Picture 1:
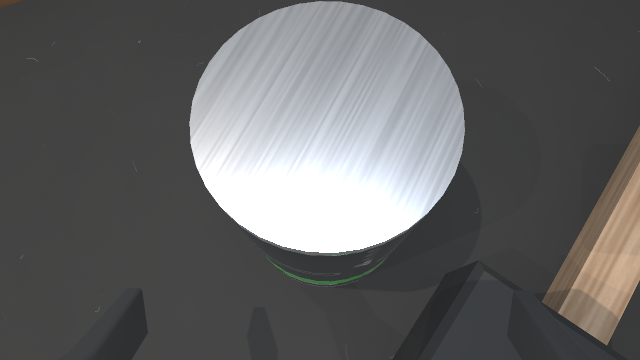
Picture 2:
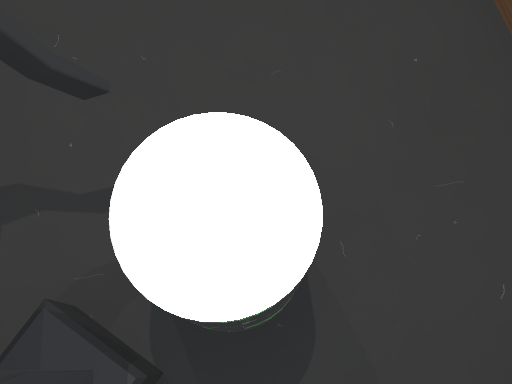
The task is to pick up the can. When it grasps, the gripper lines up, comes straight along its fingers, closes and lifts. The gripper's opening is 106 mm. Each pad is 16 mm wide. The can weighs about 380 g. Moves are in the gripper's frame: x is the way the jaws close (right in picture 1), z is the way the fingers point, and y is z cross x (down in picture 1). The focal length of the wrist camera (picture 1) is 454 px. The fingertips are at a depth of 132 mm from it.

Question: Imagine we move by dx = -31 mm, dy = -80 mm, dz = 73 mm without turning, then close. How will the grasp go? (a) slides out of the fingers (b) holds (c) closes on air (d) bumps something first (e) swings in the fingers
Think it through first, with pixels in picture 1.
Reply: Open fingertips: (114, 29) and (383, 29)
Their height above the table: 70 mm
Way in: a finger hits the can at (409, 55).
Answer: d
